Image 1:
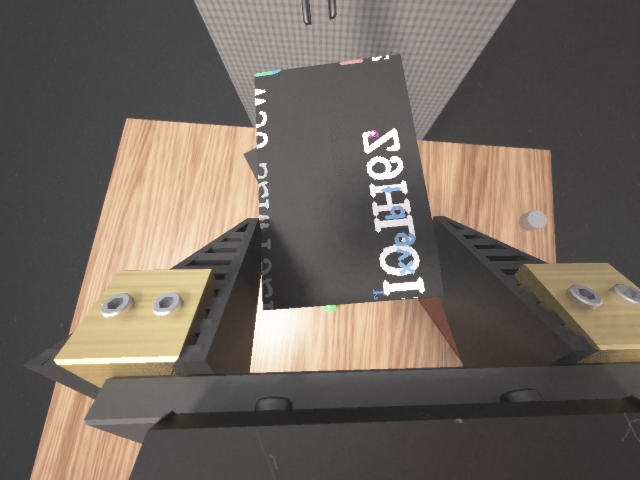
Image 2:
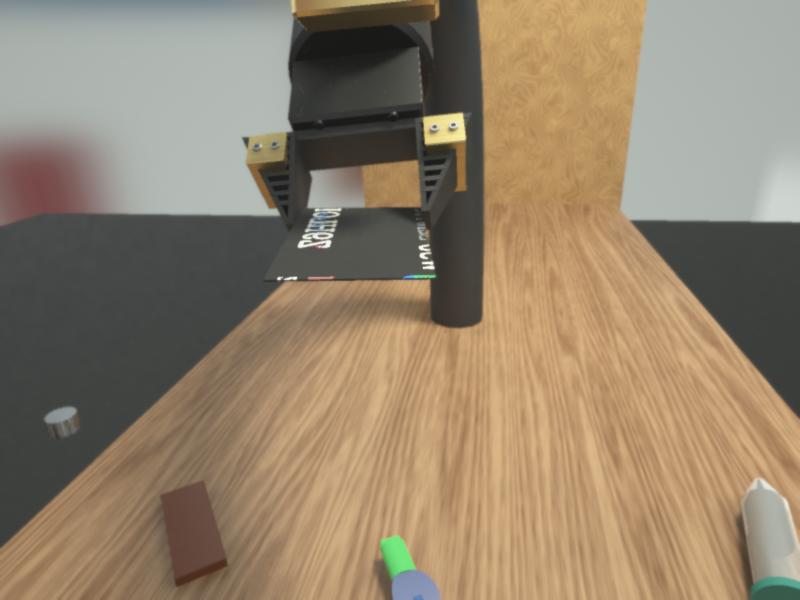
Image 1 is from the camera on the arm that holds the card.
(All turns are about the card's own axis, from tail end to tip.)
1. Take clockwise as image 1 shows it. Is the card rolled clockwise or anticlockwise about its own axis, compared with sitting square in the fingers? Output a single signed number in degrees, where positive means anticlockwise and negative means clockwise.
6
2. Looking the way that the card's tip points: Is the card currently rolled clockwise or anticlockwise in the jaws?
anticlockwise
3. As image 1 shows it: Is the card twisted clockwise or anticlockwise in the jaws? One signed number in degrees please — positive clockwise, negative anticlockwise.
-6
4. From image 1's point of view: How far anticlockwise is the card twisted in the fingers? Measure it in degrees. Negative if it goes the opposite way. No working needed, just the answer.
6
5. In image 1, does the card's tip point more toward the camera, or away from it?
away
